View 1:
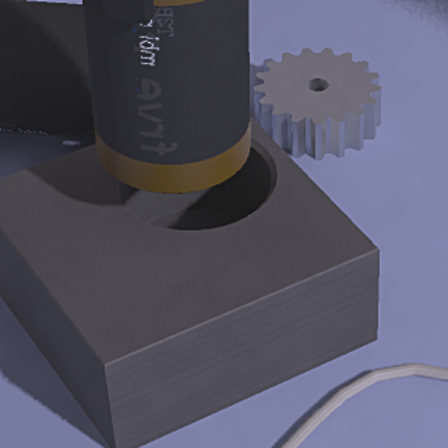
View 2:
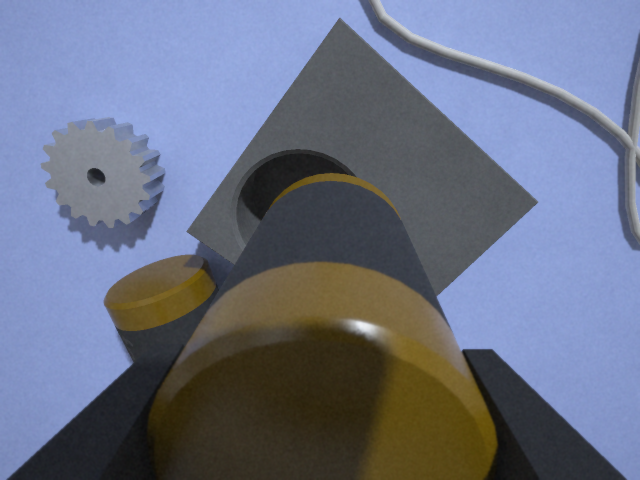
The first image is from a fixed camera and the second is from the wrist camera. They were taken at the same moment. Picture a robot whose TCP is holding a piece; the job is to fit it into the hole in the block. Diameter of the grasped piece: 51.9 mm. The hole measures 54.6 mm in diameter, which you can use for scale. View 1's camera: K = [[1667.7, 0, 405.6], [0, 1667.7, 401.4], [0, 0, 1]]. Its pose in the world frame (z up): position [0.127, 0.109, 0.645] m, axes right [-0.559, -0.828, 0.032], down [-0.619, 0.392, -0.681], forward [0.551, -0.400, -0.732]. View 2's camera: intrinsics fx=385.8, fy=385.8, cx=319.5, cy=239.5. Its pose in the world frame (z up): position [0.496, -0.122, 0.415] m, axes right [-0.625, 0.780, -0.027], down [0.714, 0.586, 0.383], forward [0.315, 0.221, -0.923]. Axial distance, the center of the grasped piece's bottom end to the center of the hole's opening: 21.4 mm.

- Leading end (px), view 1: [174, 149]
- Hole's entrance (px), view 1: [194, 175]
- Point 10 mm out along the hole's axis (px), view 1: [193, 153]
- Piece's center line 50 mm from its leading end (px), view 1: [167, 24]
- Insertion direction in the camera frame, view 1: [-0.03, 0.68, 0.73]
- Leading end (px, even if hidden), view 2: [331, 242]
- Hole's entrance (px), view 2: [300, 220]
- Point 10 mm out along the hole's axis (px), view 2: [298, 228]
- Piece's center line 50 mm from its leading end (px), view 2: [327, 318]
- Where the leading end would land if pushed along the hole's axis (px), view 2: [331, 222]
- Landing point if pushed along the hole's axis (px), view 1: [178, 197]
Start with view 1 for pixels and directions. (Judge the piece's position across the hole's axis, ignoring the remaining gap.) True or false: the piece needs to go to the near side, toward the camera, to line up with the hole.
False
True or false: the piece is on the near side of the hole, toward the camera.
True
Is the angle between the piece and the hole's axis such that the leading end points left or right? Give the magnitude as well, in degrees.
Left, 2°
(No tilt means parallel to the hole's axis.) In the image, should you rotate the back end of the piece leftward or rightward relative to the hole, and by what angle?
Leftward, 2°
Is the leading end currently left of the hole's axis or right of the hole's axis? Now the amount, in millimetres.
Left, 6 mm
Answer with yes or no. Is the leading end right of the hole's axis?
No
